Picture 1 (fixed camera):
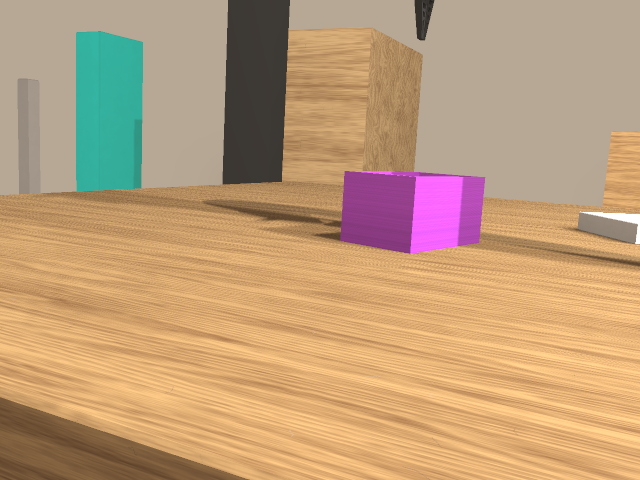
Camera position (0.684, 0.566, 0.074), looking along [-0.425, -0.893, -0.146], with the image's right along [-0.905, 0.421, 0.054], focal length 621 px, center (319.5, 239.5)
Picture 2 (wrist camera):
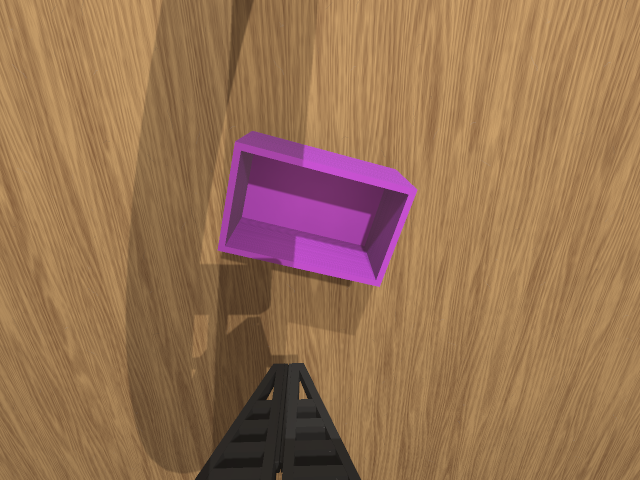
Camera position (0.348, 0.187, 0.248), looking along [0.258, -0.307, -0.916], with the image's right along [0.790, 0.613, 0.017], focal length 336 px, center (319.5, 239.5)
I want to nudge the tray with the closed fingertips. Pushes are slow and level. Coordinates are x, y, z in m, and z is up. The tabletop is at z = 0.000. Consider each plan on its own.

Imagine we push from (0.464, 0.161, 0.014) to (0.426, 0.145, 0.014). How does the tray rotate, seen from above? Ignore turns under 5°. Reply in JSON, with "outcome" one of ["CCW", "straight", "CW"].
{"outcome": "straight"}

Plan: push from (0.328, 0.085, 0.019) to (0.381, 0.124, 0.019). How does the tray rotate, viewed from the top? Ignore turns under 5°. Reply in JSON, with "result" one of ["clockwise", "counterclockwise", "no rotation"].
{"result": "no rotation"}
